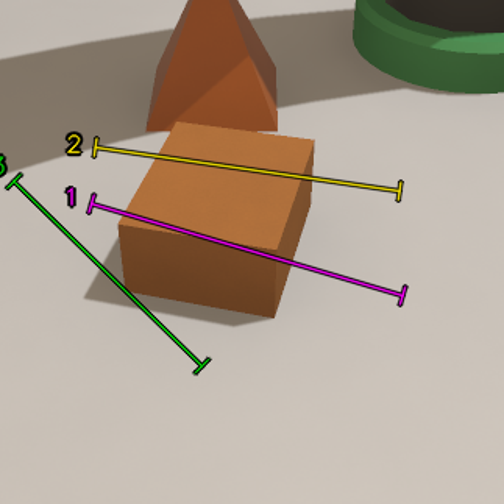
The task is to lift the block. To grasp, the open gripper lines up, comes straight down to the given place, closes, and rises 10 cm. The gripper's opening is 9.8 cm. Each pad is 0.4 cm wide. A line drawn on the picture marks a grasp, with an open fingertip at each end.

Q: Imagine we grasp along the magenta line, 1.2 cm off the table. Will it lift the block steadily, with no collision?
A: Yes
